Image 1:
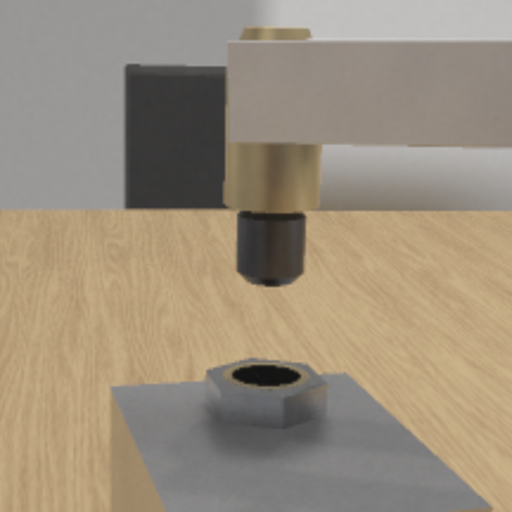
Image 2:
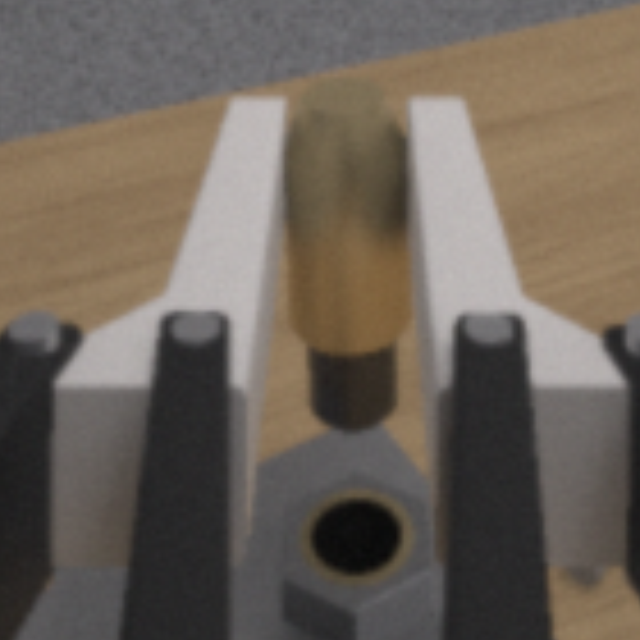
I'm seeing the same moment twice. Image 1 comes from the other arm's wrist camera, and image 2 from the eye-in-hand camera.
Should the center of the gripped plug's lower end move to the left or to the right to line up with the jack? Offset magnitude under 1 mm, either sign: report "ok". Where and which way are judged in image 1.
ok
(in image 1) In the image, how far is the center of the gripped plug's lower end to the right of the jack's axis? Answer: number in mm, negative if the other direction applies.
0
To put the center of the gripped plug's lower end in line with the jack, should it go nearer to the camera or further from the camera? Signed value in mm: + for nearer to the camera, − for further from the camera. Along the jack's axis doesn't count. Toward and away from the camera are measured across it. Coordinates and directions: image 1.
0
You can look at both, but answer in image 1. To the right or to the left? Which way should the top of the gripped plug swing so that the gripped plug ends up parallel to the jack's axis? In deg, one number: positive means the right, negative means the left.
0
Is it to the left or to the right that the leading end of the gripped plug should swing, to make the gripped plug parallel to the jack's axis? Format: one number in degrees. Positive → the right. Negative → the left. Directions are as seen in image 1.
0
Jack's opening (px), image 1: [266, 375]
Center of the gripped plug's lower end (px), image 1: [269, 280]
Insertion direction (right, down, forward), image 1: [-0.03, 0.96, 0.26]
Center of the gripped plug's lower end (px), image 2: [353, 410]
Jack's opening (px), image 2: [356, 535]
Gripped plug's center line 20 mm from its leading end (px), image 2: [349, 270]
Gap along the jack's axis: 18 mm
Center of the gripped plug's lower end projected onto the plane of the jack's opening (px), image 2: [357, 536]
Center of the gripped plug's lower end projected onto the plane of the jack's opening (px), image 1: [267, 375]
